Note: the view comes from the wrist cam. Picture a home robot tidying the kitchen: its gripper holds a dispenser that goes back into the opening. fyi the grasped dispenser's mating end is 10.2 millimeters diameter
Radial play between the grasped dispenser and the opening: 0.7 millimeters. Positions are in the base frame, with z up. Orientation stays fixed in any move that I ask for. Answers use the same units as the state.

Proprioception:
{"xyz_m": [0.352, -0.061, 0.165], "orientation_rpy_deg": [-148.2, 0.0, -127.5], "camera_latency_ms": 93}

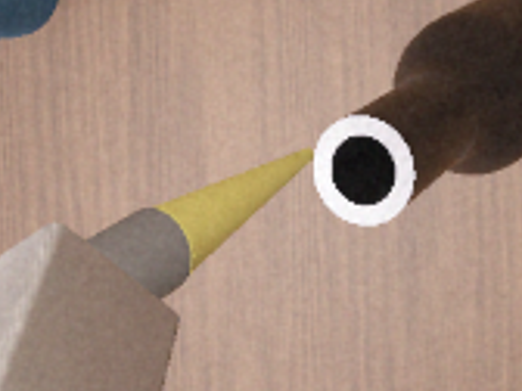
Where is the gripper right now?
[0.352, -0.061, 0.165]

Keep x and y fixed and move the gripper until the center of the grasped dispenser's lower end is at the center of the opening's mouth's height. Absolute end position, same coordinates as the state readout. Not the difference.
[0.352, -0.061, 0.153]
